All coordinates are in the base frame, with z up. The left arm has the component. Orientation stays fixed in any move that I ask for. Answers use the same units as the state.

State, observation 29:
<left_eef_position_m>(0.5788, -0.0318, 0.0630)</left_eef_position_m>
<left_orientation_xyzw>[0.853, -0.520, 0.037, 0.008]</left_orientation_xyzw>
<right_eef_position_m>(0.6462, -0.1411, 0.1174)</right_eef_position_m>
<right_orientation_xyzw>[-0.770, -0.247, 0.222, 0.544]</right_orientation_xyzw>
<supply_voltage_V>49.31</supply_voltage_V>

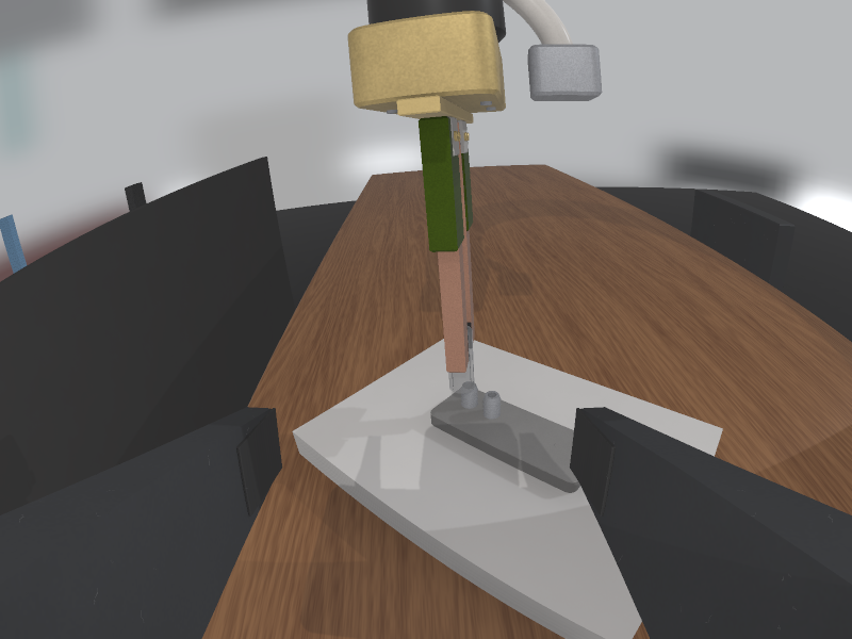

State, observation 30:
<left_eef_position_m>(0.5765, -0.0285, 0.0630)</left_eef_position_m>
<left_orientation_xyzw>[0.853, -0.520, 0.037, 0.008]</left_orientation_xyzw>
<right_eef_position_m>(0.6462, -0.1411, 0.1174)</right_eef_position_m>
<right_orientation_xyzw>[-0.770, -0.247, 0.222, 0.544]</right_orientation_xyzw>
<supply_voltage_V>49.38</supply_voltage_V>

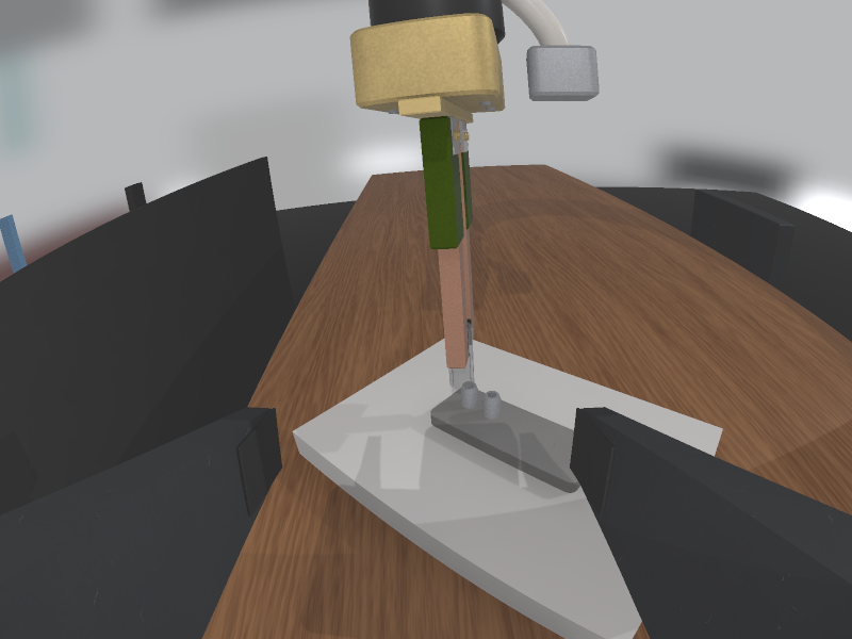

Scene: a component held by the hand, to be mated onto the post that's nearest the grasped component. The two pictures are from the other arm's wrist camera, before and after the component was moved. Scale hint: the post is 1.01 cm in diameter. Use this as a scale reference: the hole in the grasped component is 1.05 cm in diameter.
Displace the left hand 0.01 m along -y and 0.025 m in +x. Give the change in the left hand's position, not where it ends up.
(0.0250, -0.0100, 0.0000)

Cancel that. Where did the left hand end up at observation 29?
(0.5788, -0.0318, 0.0630)

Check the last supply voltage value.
49.38 V

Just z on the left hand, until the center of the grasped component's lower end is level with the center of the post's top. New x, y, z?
(0.5765, -0.0285, 0.0619)
